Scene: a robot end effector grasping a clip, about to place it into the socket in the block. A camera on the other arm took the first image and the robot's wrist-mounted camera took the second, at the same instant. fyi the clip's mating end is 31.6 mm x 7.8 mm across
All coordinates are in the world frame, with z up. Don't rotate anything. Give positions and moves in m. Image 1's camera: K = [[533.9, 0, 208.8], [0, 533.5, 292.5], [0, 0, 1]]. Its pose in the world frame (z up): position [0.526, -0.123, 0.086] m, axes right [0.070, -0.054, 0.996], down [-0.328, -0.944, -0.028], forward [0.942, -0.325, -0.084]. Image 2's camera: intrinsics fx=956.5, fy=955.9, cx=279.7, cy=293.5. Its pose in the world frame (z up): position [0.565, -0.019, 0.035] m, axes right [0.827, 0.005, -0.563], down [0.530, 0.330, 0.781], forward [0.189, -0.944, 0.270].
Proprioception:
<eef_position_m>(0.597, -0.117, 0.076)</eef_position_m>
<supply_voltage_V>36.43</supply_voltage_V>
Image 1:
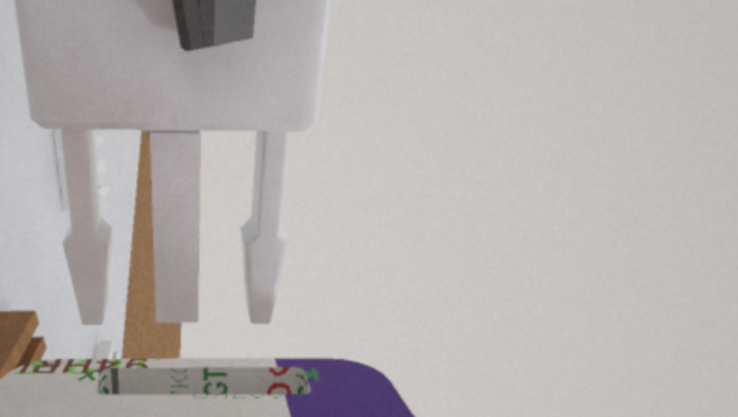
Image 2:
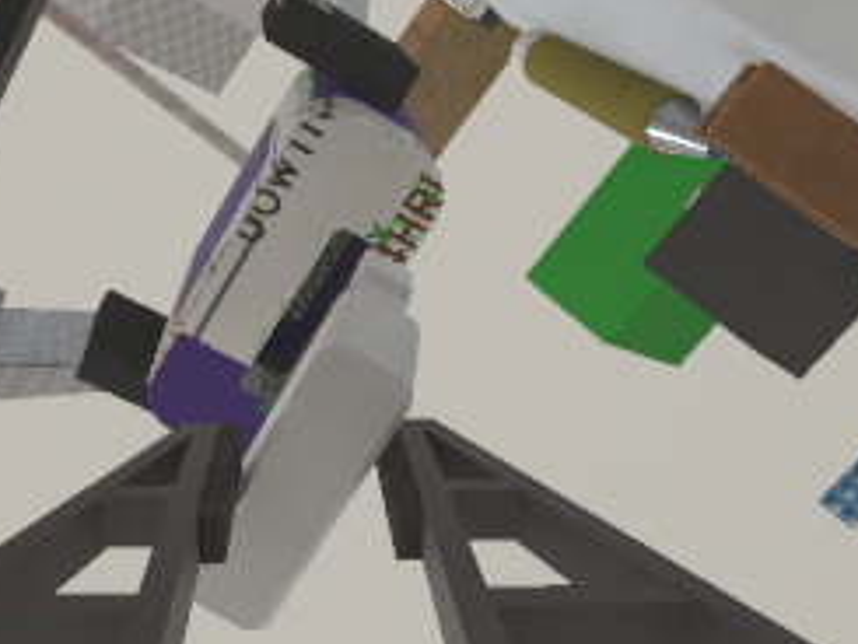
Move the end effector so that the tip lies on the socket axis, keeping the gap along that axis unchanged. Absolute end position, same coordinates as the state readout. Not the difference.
(0.594, -0.117, 0.080)
